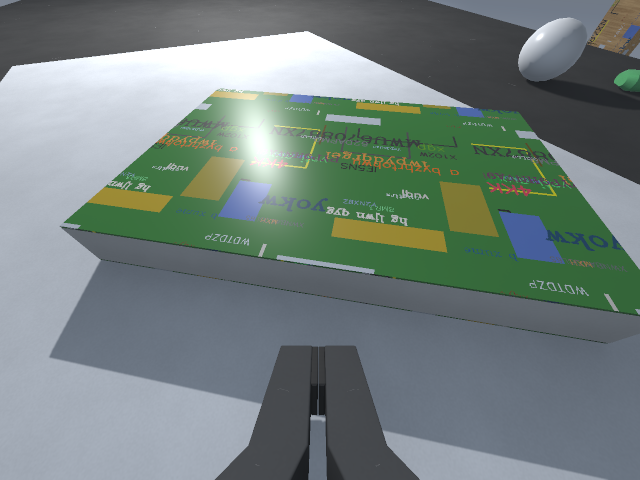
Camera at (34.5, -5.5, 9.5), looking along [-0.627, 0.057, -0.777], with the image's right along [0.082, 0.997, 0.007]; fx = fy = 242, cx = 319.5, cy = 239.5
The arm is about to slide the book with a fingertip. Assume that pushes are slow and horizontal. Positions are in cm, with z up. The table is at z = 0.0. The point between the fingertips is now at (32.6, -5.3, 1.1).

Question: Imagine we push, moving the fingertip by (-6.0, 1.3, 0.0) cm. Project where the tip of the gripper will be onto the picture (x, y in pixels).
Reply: (335, 221)

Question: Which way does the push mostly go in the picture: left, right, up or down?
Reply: up

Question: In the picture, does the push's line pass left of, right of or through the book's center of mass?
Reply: Through it

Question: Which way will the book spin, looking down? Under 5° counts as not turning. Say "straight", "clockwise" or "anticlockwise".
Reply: straight

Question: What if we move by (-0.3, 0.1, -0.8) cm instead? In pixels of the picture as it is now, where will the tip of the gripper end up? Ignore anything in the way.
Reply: (321, 356)

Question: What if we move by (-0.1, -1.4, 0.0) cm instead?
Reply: (272, 360)
